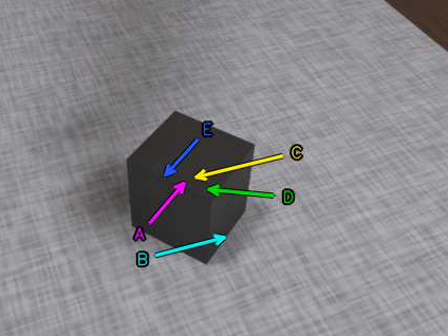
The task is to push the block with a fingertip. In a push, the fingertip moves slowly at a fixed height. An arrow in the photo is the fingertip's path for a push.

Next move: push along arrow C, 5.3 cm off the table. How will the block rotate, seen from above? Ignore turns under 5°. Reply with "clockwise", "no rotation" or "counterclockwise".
clockwise
